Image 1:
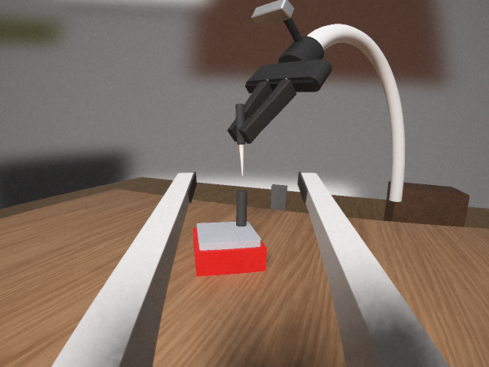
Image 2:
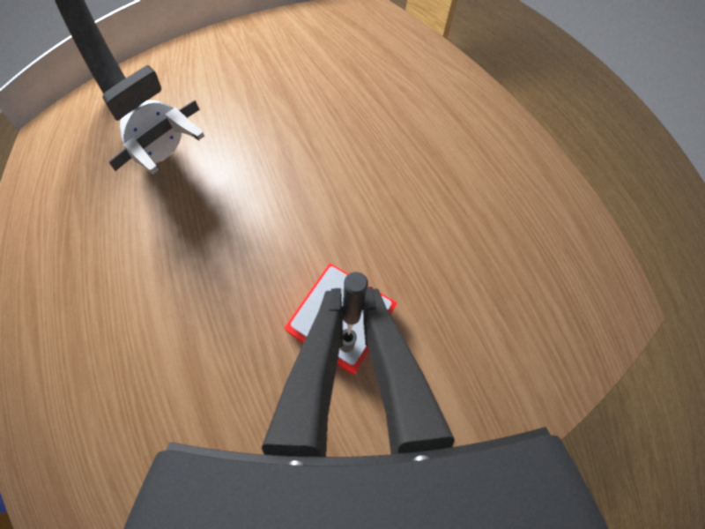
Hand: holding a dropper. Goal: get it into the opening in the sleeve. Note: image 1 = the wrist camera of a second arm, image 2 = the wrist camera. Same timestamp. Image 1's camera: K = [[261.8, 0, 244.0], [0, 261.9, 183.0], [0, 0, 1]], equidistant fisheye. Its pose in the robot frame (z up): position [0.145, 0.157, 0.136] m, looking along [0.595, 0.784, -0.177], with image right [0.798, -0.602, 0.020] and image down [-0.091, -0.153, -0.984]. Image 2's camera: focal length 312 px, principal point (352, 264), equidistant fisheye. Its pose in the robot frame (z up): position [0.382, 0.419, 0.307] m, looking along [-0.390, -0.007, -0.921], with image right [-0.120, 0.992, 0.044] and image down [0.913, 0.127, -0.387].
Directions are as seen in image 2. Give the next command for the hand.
Tilt the dropper's upper end 4 deg down in the image, pivoting on its leading end. Then guide it straight in.

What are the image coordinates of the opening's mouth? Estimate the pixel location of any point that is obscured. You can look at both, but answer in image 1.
(241, 190)

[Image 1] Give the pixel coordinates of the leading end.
(242, 175)

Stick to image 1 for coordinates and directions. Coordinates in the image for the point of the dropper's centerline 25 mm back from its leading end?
(241, 156)

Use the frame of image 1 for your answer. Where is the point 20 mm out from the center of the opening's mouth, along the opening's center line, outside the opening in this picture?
(242, 175)

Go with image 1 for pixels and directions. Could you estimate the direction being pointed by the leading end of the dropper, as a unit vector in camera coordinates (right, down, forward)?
[0.04, 0.97, 0.23]

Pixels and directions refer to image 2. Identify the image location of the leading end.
(348, 333)

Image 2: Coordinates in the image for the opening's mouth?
(348, 337)

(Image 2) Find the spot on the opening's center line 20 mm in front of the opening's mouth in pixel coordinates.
(349, 332)

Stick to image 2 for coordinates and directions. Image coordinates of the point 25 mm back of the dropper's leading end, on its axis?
(350, 323)

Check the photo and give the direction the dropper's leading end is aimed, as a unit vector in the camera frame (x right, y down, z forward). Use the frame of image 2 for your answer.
[-0.05, 0.46, 0.89]

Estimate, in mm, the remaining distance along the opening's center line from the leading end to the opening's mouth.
19.3 mm

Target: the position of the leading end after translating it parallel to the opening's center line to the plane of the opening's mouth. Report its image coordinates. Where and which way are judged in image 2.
(348, 338)

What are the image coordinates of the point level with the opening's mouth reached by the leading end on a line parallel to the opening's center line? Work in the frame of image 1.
(242, 190)

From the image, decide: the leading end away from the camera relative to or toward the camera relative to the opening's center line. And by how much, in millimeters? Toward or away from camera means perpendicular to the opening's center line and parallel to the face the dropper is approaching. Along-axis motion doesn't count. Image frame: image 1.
away, 0.5 mm
